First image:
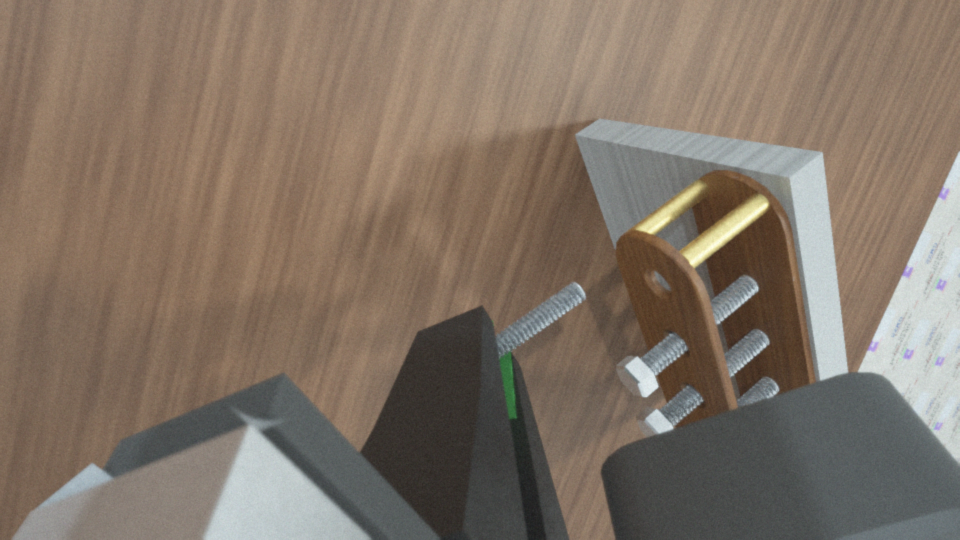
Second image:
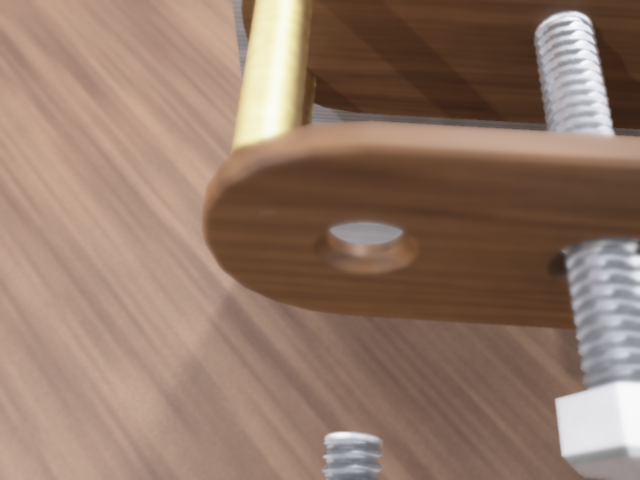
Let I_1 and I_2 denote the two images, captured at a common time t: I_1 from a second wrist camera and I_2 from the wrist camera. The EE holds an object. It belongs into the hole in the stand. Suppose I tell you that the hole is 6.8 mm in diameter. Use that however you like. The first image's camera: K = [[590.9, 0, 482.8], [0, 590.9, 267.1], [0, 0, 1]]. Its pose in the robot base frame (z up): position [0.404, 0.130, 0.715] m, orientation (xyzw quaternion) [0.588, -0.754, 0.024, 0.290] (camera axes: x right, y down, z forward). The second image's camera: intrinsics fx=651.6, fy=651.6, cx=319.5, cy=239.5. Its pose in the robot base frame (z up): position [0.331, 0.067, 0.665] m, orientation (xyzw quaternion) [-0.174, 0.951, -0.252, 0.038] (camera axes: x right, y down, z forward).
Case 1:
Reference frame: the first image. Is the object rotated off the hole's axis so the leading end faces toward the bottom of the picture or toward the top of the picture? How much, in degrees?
Down, 2°

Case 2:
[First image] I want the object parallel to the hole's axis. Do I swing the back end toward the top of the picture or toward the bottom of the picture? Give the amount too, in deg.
Down, 2°

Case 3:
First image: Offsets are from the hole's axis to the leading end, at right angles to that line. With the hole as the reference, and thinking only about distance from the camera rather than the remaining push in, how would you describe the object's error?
Further from the camera than the target
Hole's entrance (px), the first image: (657, 284)
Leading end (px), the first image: (579, 290)
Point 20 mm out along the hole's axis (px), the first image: (596, 332)
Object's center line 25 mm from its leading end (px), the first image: (502, 344)
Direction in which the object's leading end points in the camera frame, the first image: [0.82, -0.53, 0.22]
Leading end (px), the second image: (354, 437)
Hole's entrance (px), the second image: (365, 249)
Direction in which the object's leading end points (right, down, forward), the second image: [0.08, -0.88, 0.46]
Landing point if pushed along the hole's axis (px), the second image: (357, 324)
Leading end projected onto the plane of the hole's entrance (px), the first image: (613, 265)
